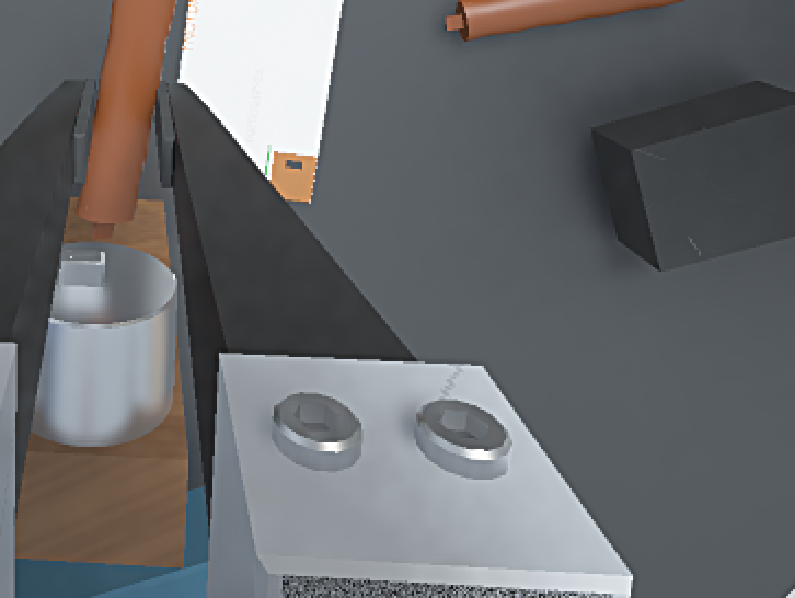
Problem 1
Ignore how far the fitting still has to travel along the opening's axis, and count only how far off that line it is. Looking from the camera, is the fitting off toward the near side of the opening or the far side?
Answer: Far side

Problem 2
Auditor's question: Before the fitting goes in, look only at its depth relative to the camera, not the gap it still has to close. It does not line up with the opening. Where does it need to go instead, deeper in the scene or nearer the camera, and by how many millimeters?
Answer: Nearer the camera, 1.9 mm

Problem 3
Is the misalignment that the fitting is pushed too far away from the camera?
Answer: Yes

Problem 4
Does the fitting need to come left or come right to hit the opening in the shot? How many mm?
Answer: Left, 3.5 mm

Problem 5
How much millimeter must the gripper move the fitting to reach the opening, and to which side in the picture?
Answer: 3.5 mm to the left

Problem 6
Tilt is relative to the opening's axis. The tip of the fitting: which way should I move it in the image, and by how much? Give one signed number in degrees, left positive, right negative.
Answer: -8°
